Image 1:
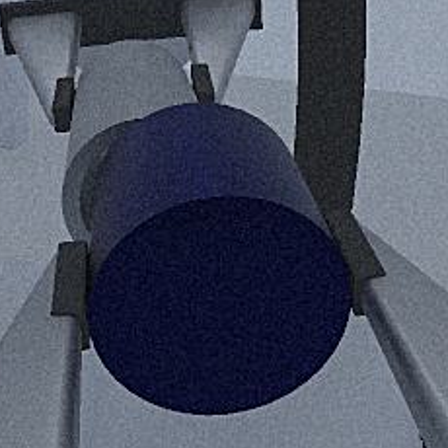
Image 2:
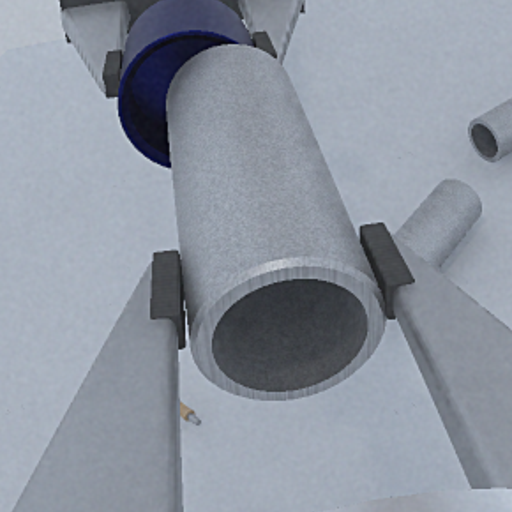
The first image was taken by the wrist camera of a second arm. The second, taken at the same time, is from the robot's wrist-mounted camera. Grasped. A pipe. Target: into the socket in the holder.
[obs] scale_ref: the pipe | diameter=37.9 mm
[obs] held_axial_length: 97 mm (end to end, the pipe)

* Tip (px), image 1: [147, 201]
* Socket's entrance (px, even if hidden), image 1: [197, 200]
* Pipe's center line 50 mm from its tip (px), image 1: [138, 135]
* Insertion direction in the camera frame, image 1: [0.10, 0.37, -0.92]
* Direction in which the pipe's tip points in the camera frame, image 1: [0.11, 0.29, -0.95]
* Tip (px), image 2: [230, 104]
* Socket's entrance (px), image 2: [193, 104]
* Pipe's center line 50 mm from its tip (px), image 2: [255, 199]
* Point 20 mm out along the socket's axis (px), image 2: [197, 131]
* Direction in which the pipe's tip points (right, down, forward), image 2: [-0.16, -0.53, 0.83]
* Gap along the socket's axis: 2.8 mm
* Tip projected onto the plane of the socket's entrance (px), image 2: [229, 100]
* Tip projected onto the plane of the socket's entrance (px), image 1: [148, 207]
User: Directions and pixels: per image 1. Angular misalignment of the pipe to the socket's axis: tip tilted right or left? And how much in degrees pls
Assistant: Right, 1°
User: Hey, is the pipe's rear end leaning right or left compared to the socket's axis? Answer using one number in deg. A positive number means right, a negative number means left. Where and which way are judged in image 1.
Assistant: -1
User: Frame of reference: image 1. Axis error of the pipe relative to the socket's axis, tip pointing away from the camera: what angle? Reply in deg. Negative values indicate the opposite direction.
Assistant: -5
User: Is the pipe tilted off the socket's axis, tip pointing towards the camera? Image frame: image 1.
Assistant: Yes
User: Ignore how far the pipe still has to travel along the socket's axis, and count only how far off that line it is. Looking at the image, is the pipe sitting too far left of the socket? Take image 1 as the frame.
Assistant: Yes
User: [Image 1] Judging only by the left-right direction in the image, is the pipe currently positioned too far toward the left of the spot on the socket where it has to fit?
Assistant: Yes
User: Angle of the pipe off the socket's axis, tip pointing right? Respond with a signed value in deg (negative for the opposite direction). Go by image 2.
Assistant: -1
